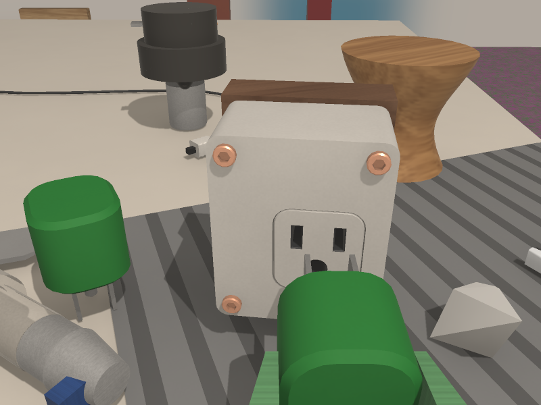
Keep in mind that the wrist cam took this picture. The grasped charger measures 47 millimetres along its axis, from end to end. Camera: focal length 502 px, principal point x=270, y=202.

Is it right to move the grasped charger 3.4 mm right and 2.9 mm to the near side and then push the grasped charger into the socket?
Not yet. That move goes the wrong way. Tilt the grasped charger's tail end 7 degrees left, pivoting on its tip. Move the grasped charger 3.4 mm left and 2.9 mm to the near side. Then push it straight in.
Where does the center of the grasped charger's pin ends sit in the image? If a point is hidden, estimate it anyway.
x=327, y=276
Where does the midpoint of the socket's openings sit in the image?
x=317, y=252
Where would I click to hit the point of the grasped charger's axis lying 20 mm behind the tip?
x=335, y=325
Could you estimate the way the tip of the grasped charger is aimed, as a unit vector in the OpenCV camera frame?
[0.00, -0.50, 0.86]
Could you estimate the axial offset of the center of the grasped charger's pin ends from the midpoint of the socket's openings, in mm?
7.5
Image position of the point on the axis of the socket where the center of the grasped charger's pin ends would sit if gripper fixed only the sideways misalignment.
x=316, y=267
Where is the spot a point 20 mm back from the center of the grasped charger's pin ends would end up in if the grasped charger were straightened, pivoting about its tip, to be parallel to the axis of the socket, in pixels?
x=325, y=324
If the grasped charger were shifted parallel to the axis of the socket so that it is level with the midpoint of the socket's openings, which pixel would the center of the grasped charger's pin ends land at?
x=328, y=261
